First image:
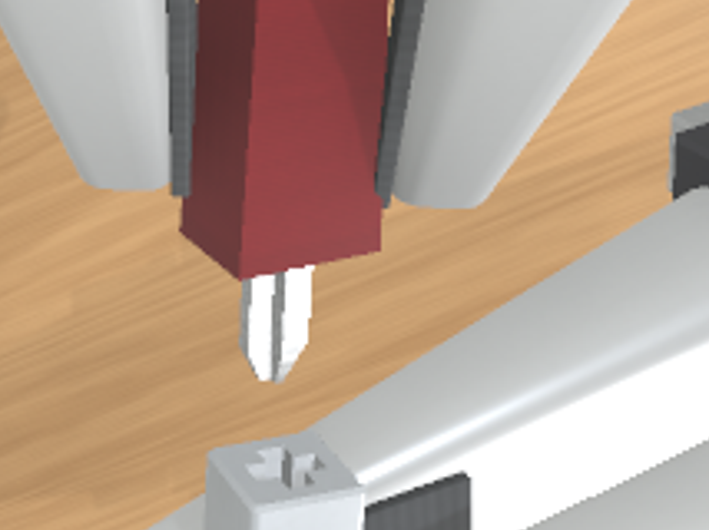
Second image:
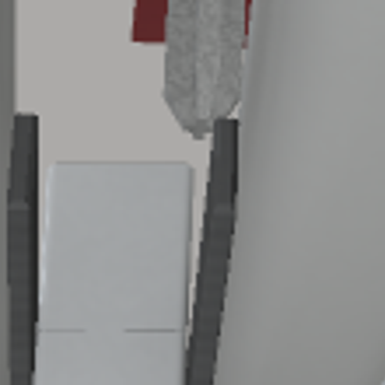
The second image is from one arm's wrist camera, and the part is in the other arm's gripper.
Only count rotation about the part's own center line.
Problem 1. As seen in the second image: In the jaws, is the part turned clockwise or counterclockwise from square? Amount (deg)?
Clockwise, 31°
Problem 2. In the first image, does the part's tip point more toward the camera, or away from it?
Away
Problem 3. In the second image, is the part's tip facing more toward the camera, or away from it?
Toward
